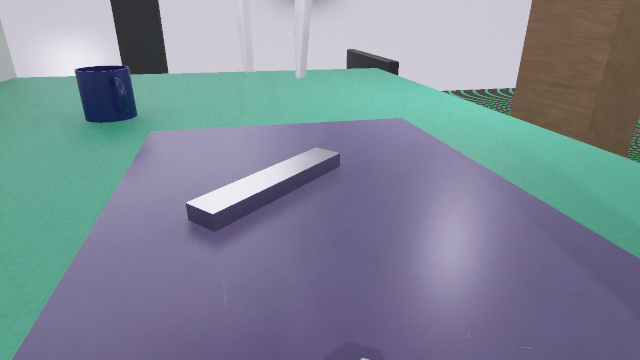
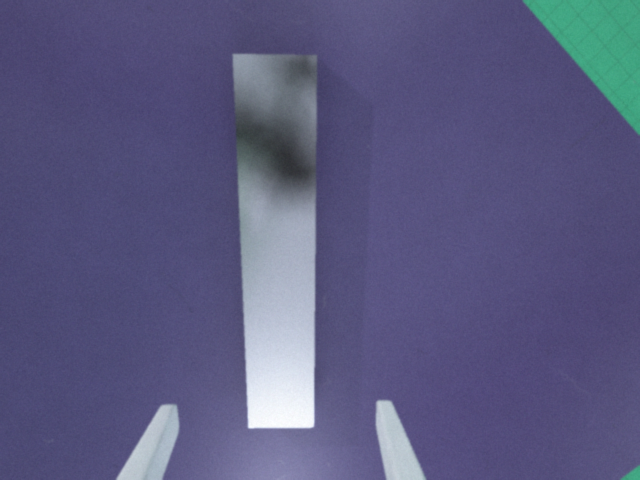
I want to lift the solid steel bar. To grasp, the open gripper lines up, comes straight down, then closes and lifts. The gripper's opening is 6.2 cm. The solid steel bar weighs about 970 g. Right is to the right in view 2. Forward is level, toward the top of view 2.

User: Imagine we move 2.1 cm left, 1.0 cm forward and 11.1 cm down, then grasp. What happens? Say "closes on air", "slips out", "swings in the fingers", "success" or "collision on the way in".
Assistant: collision on the way in

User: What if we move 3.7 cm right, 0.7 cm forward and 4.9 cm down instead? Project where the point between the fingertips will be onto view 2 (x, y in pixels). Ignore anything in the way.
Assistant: (376, 317)

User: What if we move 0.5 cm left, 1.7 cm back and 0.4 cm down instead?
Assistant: (264, 447)

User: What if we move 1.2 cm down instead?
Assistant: (280, 391)

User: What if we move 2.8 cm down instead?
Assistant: (281, 364)
